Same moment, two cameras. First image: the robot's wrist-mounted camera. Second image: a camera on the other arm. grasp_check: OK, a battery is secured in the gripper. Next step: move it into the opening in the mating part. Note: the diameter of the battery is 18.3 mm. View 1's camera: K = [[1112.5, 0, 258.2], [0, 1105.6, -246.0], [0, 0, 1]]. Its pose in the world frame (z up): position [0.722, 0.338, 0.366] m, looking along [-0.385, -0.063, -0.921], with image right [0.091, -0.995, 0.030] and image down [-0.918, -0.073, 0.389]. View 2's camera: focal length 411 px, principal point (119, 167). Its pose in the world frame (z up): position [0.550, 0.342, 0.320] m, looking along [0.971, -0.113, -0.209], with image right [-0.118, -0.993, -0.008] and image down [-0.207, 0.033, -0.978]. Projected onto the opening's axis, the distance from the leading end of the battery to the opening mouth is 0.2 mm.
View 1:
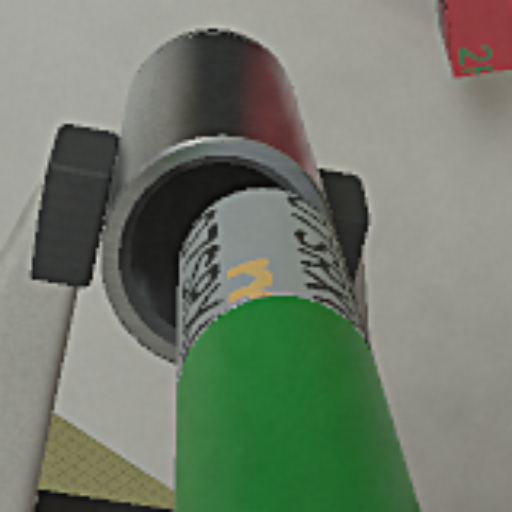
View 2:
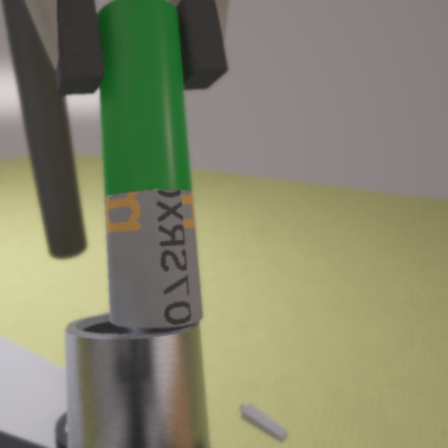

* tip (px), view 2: (156, 320)
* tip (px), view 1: (260, 268)
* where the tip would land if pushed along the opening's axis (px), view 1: (260, 267)
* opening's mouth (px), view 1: (219, 255)
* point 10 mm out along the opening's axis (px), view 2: (128, 269)
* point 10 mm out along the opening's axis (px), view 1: (222, 299)
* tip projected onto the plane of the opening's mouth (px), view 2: (156, 320)
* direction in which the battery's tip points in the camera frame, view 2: [0.05, 0.98, -0.18]
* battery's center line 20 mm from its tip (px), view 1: (274, 367)
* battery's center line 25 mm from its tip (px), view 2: (147, 193)
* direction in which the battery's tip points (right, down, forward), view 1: [-0.06, 0.00, 1.00]
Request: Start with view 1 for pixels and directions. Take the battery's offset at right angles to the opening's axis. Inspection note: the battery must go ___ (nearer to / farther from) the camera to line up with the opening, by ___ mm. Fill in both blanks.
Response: Nearer to, 2 mm
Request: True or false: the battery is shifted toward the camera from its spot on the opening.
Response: False
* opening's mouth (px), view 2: (131, 321)
